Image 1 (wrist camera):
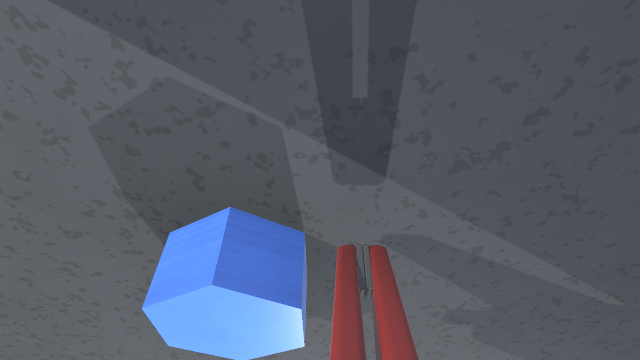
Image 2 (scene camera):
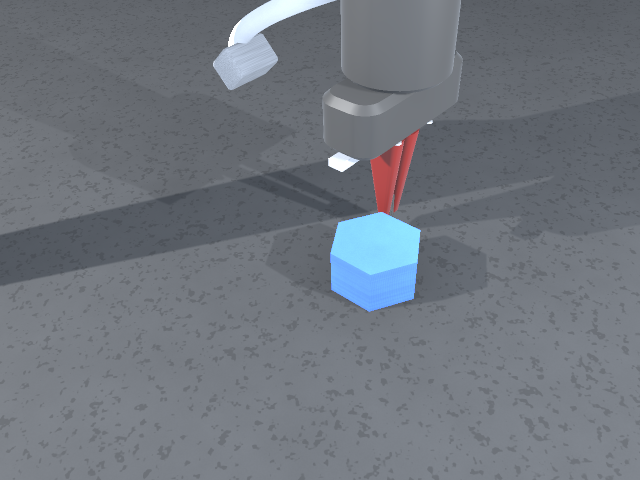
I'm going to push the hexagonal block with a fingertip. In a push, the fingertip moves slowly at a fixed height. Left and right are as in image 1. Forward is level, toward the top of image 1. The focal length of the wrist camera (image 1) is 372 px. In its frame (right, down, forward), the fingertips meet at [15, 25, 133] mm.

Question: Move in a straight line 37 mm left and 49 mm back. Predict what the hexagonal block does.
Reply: It slides, and turns clockwise by about 30° (seen from above).
